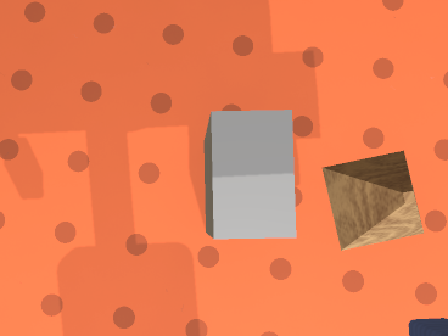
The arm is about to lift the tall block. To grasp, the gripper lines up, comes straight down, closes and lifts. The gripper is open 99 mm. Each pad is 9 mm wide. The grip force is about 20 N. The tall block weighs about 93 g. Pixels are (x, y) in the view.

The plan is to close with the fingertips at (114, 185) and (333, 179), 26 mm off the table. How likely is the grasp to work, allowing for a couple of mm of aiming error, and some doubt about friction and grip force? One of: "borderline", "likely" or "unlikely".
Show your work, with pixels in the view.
Way in: clear.
The fingers overlap it by 51 mm from their tips.
Width at the pads: 29 mm
Once gripped, the pads press on it head-on.
Weight: about 93 g
Center of mass: (242, 181), 1 mm horizontally from the middle of where it's gripped
The pads can hold that.
Answer: likely
